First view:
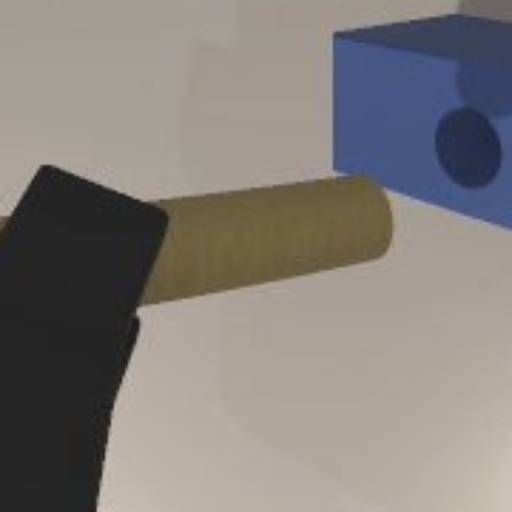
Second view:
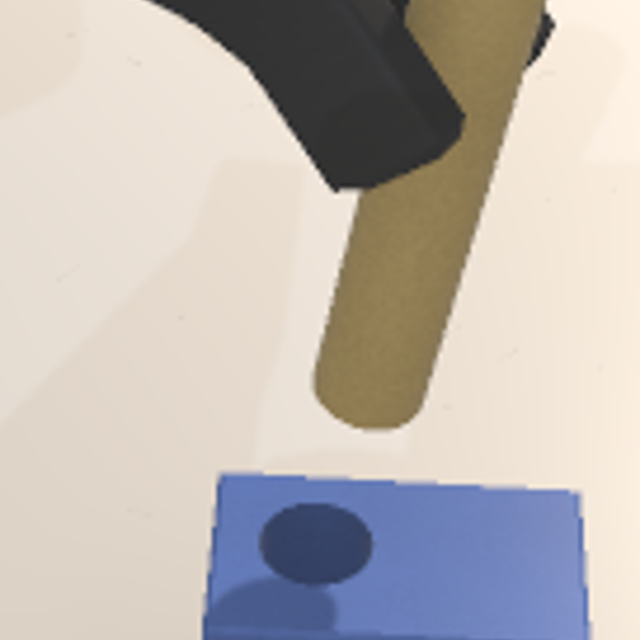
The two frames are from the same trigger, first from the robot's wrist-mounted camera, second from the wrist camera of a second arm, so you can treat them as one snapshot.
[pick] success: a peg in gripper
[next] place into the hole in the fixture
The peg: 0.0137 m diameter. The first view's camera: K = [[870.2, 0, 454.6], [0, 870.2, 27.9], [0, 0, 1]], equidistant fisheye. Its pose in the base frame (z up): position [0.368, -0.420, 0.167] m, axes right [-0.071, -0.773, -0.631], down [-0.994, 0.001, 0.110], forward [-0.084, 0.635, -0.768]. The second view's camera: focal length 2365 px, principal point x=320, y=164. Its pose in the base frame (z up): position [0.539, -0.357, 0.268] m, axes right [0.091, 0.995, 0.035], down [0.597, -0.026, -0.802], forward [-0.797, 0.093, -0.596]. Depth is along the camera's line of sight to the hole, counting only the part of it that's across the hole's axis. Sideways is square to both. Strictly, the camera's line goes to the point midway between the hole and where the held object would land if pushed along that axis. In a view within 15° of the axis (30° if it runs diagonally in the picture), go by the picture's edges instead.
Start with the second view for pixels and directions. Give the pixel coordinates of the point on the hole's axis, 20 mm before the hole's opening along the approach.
x=321, y=422
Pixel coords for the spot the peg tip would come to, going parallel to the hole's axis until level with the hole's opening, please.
x=361, y=496
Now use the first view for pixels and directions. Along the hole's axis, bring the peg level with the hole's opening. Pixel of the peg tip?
x=441, y=188
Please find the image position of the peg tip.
x=365, y=217
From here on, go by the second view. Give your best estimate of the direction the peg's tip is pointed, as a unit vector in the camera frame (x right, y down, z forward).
[-0.18, 0.74, 0.65]
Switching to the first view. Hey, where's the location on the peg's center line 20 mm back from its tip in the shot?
x=253, y=236
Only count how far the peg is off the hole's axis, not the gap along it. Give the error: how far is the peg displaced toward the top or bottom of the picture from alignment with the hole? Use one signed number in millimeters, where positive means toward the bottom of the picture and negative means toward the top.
+5 mm
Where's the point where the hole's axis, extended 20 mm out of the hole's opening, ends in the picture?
x=382, y=177
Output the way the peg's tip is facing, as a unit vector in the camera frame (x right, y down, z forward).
[0.73, -0.01, 0.68]
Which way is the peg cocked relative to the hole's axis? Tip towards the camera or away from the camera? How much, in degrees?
5° towards
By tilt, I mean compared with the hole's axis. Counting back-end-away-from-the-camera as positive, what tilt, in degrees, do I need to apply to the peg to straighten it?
-5 degrees
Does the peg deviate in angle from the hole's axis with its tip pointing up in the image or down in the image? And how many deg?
8° down
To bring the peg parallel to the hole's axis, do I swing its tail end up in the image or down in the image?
down
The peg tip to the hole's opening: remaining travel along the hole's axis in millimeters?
18 mm
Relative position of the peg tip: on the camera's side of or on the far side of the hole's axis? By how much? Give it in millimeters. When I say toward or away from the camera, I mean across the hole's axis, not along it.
9 mm to the far side
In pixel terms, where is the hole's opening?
x=467, y=148
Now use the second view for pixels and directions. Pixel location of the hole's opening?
x=316, y=543
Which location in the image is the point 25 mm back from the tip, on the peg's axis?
x=410, y=238
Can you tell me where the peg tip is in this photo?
x=368, y=387
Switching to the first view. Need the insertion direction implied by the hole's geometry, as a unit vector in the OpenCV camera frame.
[0.63, -0.11, 0.77]
